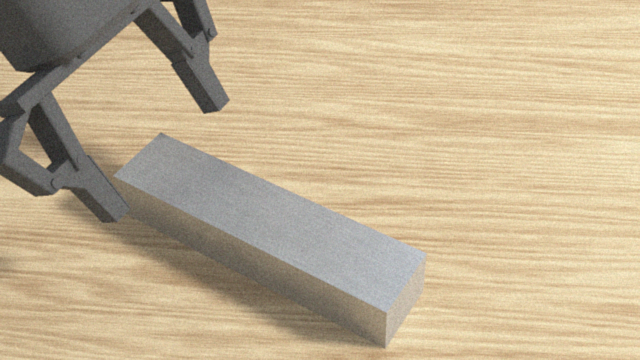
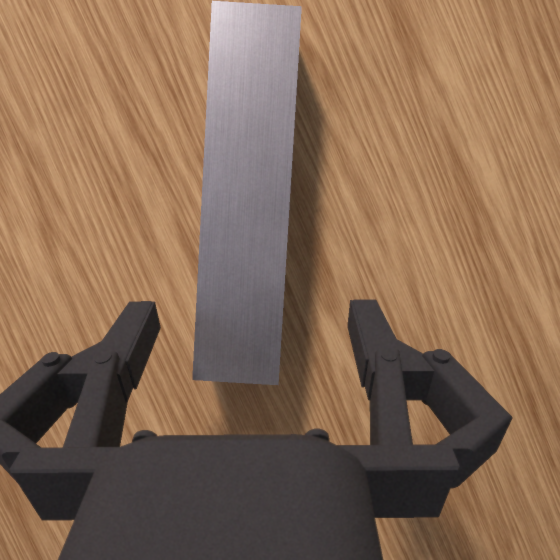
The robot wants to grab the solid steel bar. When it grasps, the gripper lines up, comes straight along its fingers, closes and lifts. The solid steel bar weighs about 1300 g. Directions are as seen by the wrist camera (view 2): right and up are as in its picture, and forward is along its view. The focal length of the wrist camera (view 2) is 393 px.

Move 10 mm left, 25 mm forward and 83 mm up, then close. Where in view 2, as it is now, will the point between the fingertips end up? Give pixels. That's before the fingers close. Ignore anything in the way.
(234, 117)

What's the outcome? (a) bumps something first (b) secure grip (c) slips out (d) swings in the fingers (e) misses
d

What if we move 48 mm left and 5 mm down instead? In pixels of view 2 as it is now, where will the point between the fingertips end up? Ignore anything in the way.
(122, 327)

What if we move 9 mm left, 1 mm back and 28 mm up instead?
(228, 237)

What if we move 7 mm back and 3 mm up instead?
(252, 306)

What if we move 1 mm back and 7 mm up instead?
(253, 295)
